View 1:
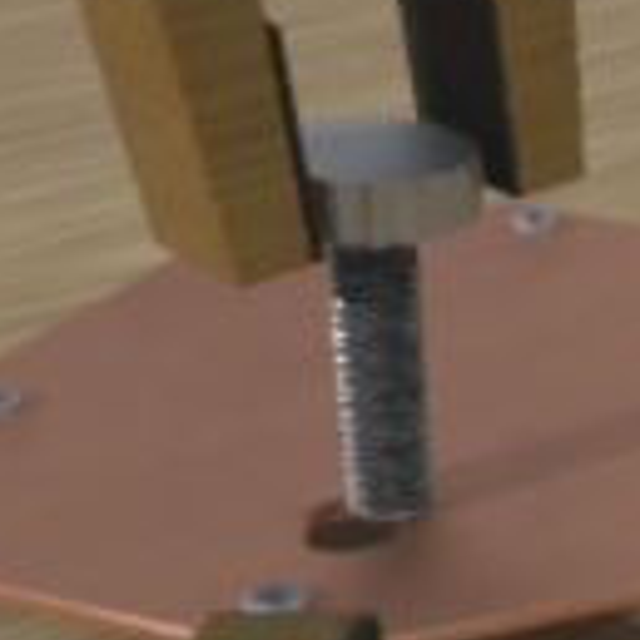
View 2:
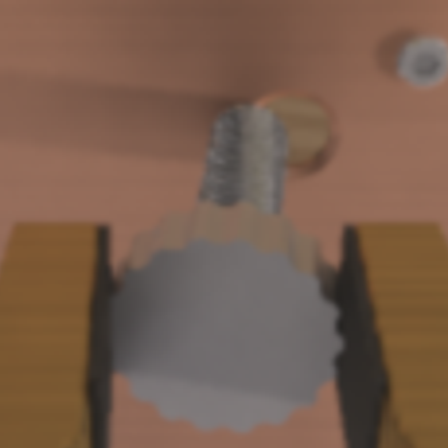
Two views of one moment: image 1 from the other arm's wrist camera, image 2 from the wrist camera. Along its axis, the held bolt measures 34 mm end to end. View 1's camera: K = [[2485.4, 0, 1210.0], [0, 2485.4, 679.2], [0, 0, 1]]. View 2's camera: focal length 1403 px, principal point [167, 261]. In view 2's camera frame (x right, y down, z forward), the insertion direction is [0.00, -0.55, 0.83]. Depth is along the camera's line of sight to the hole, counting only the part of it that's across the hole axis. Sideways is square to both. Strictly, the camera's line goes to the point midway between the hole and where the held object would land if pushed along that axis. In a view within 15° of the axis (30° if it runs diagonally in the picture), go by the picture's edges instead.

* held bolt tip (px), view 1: [390, 503]
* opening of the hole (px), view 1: [351, 524]
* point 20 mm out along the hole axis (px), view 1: [311, 325]
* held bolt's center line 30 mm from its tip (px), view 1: [368, 190]
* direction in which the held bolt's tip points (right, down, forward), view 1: [-0.10, 0.87, 0.48]
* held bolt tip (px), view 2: [249, 138]
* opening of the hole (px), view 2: [289, 136]
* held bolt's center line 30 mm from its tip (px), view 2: [225, 312]
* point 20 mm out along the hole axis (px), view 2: [306, 245]
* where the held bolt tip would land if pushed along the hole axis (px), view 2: [248, 135]
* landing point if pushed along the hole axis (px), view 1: [391, 508]

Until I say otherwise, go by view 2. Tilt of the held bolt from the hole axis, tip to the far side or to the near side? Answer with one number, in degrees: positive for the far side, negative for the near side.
1

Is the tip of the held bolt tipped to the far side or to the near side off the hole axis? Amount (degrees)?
far side, 1°

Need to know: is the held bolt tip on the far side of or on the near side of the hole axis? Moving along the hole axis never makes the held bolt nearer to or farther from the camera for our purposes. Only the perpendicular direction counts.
near side

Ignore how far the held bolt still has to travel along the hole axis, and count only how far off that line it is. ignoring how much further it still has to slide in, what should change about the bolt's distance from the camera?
make it farther

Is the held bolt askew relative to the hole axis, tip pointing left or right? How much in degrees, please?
right, 6°

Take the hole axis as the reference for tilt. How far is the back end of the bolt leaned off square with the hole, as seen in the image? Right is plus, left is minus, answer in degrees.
-6°
